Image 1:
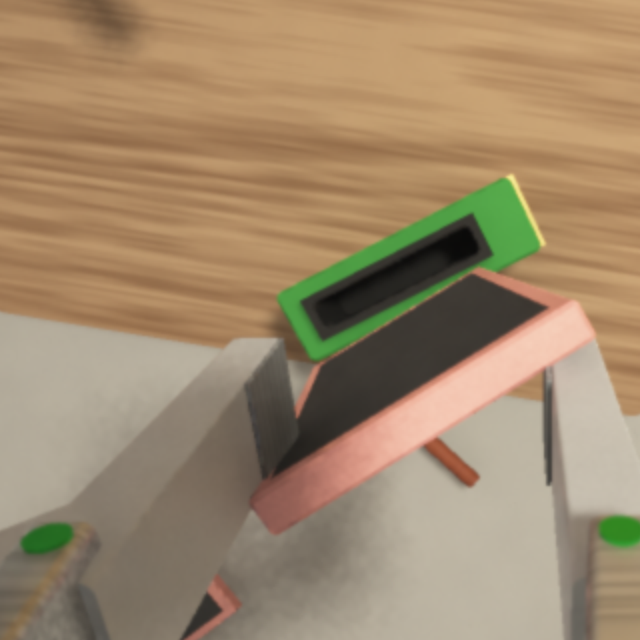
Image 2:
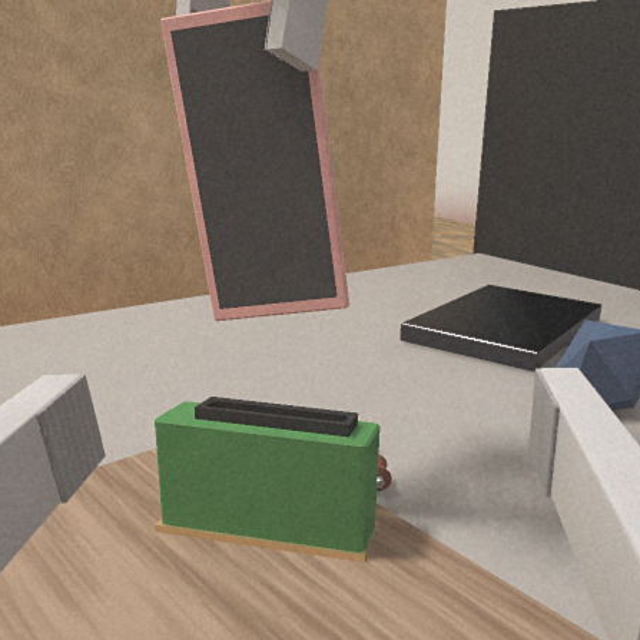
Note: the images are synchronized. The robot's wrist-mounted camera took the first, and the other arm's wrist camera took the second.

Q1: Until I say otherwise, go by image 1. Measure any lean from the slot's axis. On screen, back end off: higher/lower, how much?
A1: Higher, 2°
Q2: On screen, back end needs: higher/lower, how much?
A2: Lower, 2°
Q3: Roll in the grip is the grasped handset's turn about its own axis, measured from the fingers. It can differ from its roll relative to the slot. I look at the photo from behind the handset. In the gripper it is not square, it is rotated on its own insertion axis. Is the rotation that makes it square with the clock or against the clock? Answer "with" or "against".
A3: with
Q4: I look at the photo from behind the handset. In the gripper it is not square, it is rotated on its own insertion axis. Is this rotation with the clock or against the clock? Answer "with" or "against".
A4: against
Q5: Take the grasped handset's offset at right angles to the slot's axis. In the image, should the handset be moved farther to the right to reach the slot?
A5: No
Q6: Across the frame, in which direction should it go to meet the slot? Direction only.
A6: left
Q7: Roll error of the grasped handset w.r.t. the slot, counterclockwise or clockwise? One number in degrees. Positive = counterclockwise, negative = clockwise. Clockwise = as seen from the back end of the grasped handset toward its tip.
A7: +4
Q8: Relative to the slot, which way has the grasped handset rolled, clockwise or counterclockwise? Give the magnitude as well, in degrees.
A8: Counterclockwise, 4 degrees
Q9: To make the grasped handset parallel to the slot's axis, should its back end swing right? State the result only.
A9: No
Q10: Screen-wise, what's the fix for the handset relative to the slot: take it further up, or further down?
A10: Take it further up on the screen.
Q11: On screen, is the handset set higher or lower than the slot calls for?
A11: lower
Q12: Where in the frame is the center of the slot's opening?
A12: (395, 278)
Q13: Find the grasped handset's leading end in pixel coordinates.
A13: (402, 326)
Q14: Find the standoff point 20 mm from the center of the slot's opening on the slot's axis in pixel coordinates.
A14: (385, 284)
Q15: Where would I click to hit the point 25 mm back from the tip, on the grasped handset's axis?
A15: (405, 338)
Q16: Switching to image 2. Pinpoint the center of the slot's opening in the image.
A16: (277, 410)
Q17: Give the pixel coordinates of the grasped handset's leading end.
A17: (282, 314)
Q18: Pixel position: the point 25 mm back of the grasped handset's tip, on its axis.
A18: (273, 254)
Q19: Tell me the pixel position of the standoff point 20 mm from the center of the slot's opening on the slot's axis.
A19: (276, 365)
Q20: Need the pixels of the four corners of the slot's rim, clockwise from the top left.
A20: (204, 405), (214, 399), (349, 414), (343, 421)
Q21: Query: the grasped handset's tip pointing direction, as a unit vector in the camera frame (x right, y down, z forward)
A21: [0.11, 0.96, 0.26]
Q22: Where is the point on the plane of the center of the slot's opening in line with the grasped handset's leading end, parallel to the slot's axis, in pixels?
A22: (282, 400)
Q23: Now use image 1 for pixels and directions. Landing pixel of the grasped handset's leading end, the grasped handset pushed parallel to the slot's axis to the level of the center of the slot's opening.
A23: (419, 309)
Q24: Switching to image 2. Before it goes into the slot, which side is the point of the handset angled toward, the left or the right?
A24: It's angled toward the right.
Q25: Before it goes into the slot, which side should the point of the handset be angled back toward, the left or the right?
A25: It should be angled back toward the left.
